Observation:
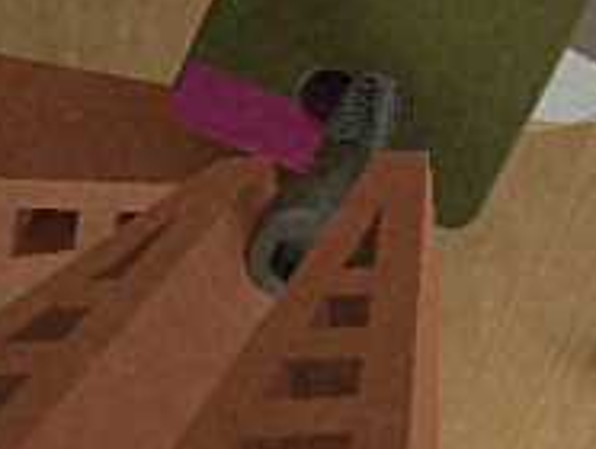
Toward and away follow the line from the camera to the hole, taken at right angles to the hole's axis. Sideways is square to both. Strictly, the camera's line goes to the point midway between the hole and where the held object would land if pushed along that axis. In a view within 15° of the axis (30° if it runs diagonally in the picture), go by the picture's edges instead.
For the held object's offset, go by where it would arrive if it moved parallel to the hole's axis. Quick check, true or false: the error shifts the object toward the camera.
True

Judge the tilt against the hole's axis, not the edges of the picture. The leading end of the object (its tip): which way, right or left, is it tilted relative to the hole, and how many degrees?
Left, 2.2°

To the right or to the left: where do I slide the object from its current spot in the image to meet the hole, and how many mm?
To the left, 3 mm

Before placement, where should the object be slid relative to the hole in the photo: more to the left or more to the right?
It should be slid more to the left.
